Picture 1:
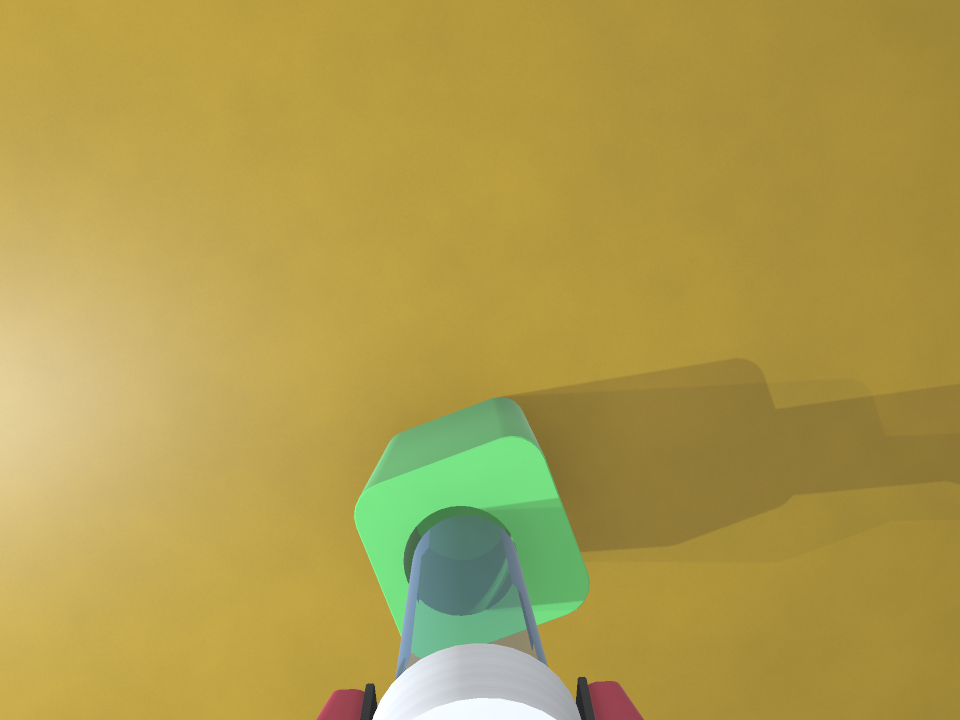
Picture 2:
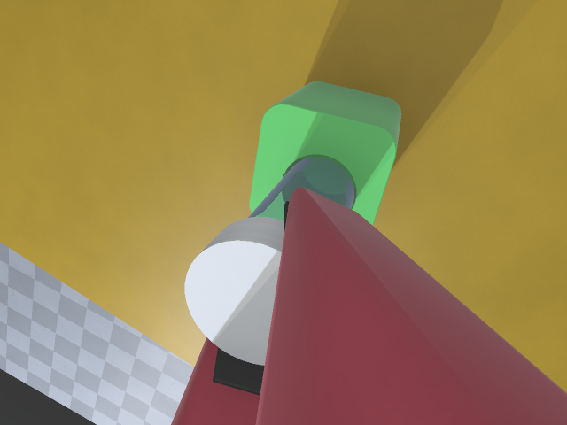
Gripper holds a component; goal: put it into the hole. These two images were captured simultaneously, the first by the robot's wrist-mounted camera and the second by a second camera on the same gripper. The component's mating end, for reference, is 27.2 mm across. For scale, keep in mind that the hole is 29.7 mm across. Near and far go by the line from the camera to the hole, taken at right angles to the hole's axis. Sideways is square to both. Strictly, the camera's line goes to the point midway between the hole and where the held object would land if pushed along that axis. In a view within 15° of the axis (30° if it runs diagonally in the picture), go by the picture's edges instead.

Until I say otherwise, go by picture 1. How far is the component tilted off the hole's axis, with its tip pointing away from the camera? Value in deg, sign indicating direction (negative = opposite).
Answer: 1
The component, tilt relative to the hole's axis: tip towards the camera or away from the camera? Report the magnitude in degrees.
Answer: 1° away
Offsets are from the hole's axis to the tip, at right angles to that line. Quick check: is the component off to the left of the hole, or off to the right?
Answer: It's off to the right.
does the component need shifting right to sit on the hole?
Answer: no
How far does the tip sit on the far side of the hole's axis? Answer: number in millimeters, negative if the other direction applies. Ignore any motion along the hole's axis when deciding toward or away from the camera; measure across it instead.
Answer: 0
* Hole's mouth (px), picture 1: (460,561)
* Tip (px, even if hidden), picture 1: (465,565)
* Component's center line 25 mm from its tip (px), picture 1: (468,617)
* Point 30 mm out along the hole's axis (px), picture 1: (459,626)
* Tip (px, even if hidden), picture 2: (318,191)
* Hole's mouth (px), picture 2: (317,191)
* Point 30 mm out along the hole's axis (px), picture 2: (298,226)
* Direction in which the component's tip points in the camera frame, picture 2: [0.28, -0.38, 0.88]
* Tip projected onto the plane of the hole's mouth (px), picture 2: (320,189)
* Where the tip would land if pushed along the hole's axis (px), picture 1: (465,561)
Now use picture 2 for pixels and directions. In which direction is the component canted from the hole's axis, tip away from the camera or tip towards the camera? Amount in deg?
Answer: 2° away
